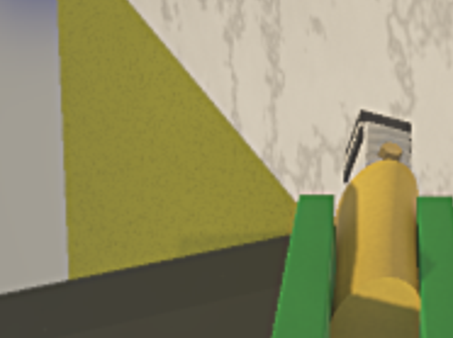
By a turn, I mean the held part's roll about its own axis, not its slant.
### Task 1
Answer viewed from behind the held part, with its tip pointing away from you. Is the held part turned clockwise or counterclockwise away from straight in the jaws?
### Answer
Clockwise
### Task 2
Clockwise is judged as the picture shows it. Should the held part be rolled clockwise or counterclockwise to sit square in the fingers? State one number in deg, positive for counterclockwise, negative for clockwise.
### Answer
17
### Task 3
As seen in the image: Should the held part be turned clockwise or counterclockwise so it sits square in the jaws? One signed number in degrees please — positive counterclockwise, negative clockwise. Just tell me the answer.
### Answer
17
